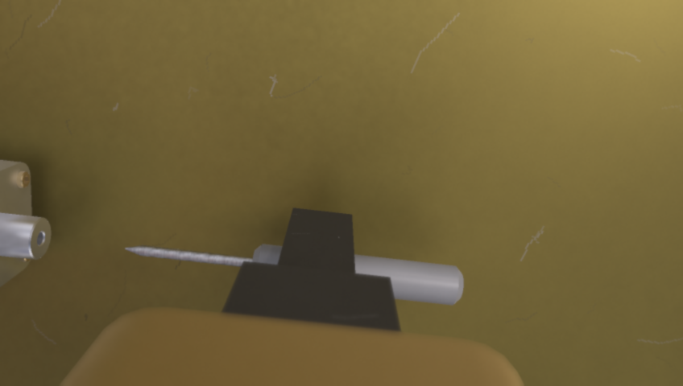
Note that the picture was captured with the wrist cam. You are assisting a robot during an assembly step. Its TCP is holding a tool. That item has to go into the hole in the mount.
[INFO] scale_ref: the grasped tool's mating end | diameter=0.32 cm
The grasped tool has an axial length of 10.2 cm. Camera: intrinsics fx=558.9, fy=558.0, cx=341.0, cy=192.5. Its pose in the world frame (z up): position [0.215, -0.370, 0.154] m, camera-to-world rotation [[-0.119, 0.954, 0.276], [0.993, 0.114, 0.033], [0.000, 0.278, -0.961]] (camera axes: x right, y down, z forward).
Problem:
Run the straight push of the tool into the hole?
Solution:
Yes. It's lined up and straight, so guide it straight in.
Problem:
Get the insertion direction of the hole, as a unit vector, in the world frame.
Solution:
[0.00, -1.00, 0.00]
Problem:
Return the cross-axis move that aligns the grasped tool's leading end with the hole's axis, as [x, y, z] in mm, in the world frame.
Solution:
[-0.1, 0.0, -0.3]
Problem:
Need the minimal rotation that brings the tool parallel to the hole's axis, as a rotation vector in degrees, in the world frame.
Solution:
[0, 0, 0]
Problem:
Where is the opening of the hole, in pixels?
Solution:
[41, 238]
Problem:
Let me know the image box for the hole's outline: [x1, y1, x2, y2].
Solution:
[37, 232, 44, 245]
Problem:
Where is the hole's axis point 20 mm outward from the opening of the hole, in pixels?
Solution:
[108, 246]
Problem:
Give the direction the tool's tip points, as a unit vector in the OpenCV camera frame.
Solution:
[-0.99, -0.12, -0.04]
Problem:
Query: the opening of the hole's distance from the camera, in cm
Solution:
19.0 cm
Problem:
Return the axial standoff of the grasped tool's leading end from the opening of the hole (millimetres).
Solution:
25.2 mm
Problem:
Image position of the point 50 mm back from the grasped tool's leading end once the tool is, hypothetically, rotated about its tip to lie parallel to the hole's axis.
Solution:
[291, 266]
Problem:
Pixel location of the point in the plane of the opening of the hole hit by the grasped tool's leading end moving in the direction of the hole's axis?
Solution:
[40, 239]
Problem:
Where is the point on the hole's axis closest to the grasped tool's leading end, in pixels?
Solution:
[125, 247]
